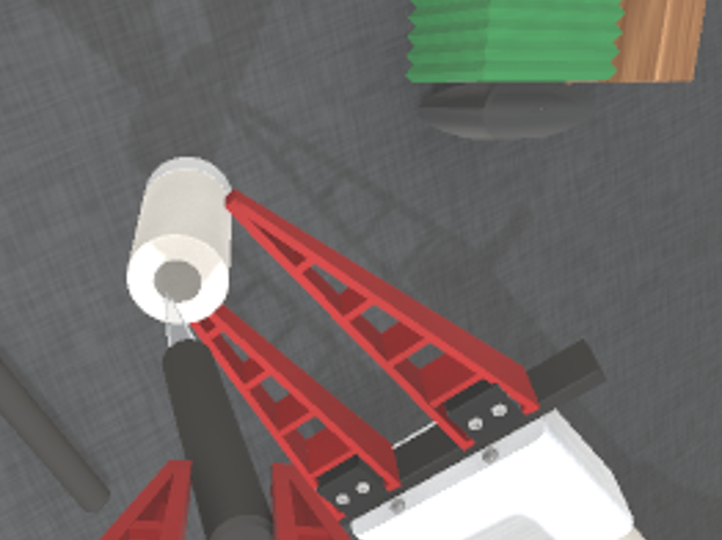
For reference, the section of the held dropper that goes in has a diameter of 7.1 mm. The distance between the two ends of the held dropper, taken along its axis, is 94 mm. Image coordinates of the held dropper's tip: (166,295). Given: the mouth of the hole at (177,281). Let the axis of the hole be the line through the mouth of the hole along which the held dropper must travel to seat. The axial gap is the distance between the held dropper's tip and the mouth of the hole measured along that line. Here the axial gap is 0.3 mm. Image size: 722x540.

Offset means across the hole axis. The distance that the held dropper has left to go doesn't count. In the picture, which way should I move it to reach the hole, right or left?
right
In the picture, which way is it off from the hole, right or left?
left
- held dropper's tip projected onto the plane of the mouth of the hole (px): (167,294)
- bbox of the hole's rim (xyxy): [153, 260, 201, 302]
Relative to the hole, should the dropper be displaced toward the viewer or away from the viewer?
Toward the viewer
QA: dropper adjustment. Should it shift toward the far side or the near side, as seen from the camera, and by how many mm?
Near side, 3.8 mm
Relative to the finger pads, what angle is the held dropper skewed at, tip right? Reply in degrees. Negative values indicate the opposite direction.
-12
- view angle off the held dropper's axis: 24°
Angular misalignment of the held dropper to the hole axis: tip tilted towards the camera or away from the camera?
away
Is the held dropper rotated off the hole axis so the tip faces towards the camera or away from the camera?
away
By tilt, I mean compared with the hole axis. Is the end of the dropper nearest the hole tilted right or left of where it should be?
left
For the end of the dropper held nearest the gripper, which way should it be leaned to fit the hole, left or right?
left
